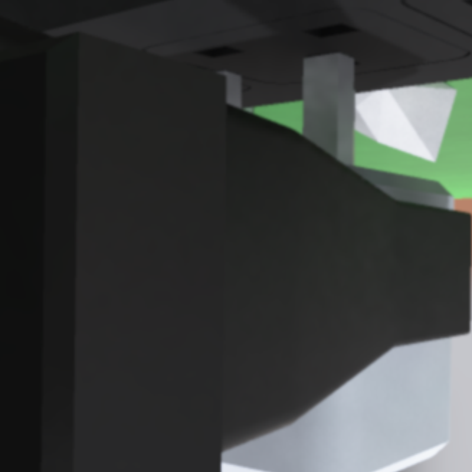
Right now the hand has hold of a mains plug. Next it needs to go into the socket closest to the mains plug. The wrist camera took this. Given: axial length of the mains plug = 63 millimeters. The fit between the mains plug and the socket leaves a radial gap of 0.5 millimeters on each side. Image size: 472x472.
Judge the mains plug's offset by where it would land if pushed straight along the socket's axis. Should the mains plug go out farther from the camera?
No

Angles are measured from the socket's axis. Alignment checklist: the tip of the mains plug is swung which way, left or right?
right

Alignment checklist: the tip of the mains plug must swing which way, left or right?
left
